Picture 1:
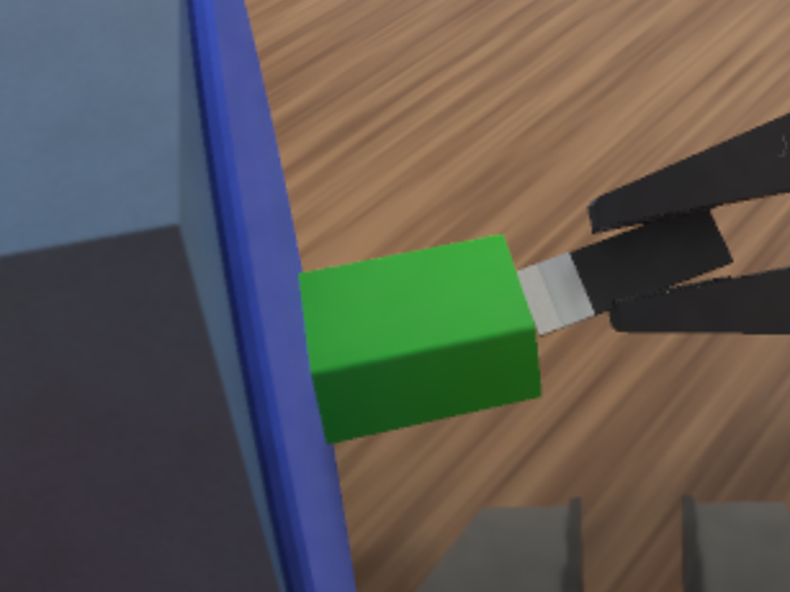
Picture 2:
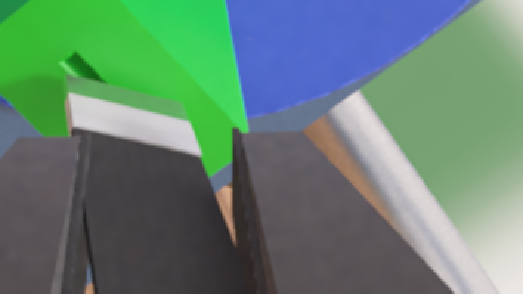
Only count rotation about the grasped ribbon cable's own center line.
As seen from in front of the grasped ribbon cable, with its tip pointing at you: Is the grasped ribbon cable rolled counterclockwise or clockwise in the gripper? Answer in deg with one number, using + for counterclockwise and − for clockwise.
+21
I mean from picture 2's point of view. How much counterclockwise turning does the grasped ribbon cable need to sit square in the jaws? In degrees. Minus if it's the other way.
+21
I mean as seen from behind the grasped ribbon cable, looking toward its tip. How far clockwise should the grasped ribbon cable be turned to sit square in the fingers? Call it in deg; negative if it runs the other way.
-21
